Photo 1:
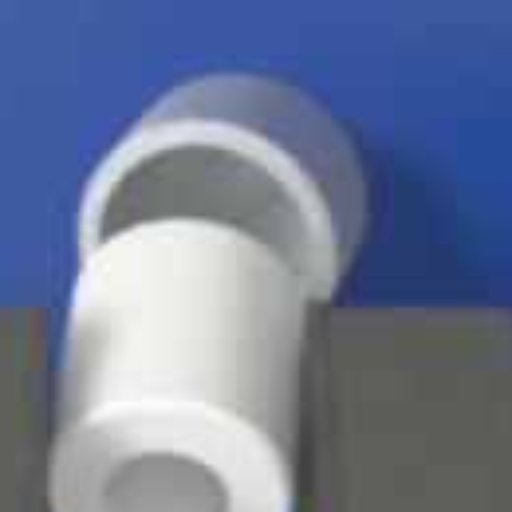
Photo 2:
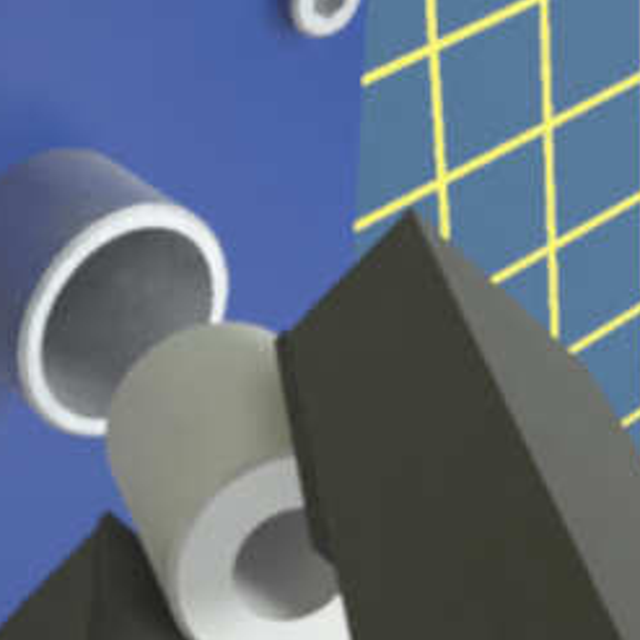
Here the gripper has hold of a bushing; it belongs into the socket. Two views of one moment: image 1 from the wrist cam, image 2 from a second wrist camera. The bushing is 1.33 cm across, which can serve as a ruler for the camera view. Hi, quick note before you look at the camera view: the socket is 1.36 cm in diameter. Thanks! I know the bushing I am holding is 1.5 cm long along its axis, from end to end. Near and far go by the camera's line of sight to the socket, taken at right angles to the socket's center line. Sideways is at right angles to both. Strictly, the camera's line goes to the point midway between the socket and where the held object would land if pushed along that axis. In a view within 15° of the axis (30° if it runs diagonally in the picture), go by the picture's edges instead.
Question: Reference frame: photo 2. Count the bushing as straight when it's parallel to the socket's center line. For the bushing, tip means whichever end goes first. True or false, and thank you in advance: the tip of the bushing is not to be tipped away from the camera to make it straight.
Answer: True
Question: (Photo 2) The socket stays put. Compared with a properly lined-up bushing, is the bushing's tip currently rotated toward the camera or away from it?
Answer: The tip is rotated 17° away from the camera.
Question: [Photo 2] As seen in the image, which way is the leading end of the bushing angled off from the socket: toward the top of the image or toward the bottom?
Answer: top
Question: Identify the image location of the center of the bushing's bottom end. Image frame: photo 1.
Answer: (189, 312)
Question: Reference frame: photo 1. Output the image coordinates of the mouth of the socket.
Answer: (204, 250)
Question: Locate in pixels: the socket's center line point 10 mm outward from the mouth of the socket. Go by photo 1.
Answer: (162, 309)
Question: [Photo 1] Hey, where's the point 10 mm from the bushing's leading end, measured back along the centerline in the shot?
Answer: (174, 433)
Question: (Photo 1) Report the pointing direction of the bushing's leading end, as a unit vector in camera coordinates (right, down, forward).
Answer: [0.11, -0.53, 0.84]
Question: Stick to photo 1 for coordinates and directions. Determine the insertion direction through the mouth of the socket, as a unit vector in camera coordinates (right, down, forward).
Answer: [0.29, -0.22, 0.93]
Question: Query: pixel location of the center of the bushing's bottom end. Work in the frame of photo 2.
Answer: (212, 424)
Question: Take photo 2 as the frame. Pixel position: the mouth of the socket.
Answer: (130, 324)
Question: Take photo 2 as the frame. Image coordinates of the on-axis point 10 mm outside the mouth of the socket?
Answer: (222, 396)
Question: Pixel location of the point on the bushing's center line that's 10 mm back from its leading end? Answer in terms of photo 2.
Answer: (264, 514)
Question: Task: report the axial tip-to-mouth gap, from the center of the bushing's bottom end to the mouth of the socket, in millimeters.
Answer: 10.4 mm
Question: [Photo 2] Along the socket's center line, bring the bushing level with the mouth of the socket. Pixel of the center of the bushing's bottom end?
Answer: (117, 347)
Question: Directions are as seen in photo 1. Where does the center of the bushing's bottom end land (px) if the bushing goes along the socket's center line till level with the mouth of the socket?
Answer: (231, 250)
